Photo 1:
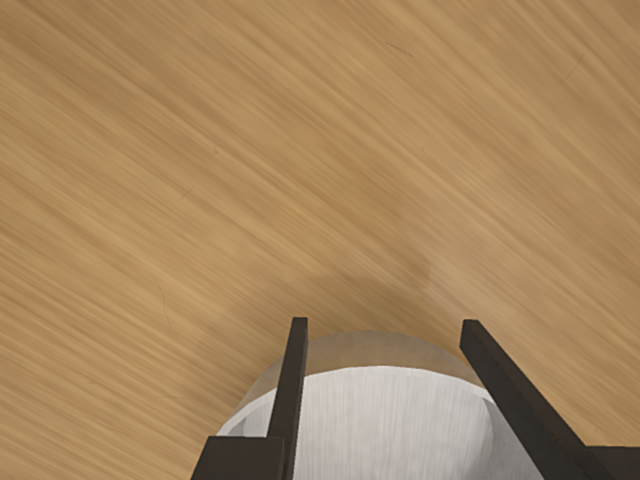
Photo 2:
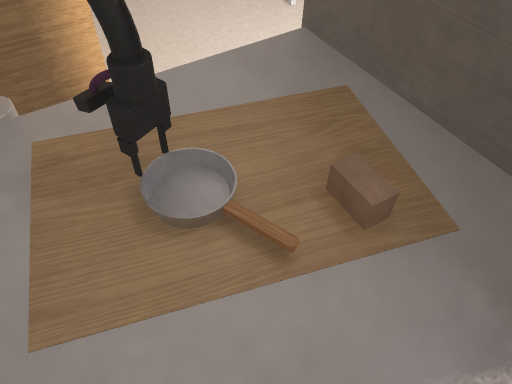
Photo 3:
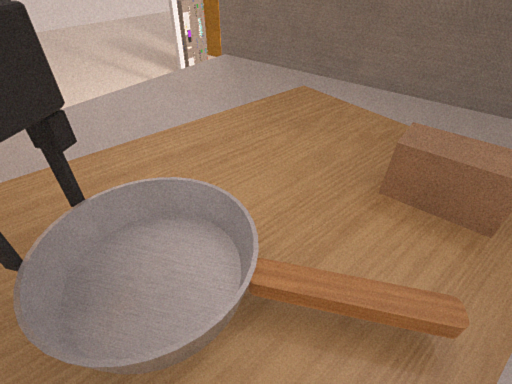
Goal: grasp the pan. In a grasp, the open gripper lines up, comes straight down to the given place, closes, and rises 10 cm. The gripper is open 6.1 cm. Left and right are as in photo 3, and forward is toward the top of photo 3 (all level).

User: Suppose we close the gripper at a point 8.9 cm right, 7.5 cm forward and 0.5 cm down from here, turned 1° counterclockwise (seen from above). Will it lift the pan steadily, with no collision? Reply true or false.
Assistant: false
